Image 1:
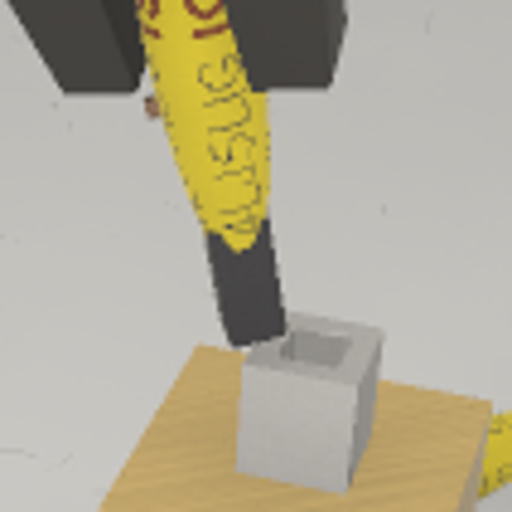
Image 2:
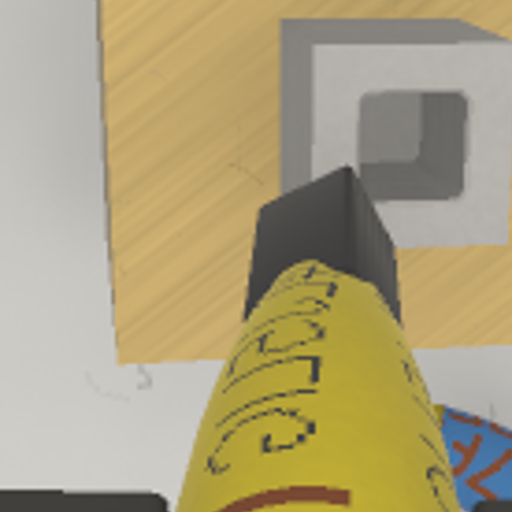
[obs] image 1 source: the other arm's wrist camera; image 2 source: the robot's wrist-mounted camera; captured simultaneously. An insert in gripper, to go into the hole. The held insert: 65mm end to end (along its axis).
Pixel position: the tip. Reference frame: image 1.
[253, 327]
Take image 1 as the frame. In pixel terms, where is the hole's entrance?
[314, 346]
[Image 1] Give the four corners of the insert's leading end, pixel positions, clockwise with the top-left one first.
[219, 319], [275, 304], [289, 335], [231, 351]
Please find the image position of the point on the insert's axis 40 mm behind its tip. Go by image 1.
[199, 24]
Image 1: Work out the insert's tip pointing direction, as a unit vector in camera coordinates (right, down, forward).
[0.20, 0.73, 0.65]
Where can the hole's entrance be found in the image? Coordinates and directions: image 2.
[414, 148]
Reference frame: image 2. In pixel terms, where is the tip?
[327, 228]
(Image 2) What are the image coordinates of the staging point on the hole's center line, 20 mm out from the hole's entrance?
[496, 217]
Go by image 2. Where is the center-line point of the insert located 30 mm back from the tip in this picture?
[321, 467]
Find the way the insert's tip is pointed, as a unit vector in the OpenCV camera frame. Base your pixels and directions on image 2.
[-0.01, -0.46, 0.89]
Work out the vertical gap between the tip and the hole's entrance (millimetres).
3.8 mm
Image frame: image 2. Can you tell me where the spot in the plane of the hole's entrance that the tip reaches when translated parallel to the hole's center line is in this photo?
[317, 215]
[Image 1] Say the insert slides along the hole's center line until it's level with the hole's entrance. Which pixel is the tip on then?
[251, 354]
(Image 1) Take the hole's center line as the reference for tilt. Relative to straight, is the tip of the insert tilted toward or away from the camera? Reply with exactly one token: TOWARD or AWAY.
AWAY
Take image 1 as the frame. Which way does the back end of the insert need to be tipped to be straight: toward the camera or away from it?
The back end needs to be tipped away from the camera.
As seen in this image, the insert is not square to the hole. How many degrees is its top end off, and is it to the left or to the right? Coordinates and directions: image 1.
12 degrees, to the left
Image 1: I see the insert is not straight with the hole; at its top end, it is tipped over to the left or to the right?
It is tipped to the left.
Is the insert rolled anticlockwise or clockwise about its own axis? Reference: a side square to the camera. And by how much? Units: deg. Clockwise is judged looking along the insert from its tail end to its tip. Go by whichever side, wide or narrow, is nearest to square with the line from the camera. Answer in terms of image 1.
Hard to tell from this view: probably between 9 degrees clockwise and 29 degrees anticlockwise. A closer look or another angle would help.
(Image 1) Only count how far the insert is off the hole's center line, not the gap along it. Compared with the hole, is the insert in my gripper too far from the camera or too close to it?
It's too close to the camera.
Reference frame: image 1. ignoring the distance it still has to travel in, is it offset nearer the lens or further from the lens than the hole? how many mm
nearer the lens, 3.0 mm
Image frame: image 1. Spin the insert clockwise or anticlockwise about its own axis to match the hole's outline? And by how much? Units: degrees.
clockwise, 29 degrees
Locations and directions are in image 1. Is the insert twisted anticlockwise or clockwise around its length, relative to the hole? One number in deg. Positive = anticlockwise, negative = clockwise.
+29
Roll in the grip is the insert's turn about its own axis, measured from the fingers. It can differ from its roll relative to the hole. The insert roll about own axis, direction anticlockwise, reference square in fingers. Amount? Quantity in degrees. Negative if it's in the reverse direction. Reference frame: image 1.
+29
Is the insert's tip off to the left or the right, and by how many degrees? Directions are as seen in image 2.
The right, 11°
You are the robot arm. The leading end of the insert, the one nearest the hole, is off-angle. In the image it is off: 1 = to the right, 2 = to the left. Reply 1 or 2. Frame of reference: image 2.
1
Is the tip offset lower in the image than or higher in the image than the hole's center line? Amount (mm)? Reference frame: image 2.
lower, 4.5 mm
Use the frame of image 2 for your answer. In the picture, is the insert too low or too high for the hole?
It's too low in the picture.
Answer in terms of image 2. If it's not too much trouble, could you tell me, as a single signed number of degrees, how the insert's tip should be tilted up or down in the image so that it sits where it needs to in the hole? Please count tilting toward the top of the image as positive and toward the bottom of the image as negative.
-8°
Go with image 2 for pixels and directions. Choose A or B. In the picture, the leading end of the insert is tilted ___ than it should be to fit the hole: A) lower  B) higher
B
